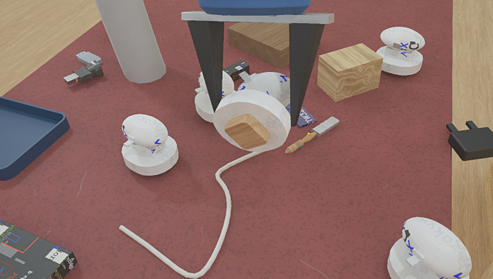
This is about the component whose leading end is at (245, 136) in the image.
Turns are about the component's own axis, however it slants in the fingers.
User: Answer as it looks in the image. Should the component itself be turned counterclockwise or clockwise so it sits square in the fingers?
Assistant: clockwise

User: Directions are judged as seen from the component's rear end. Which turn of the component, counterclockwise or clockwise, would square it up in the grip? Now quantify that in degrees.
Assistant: counterclockwise, 31°

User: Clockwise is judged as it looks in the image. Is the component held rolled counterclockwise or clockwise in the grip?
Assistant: counterclockwise

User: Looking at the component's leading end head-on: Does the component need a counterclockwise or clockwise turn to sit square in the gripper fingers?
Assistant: clockwise
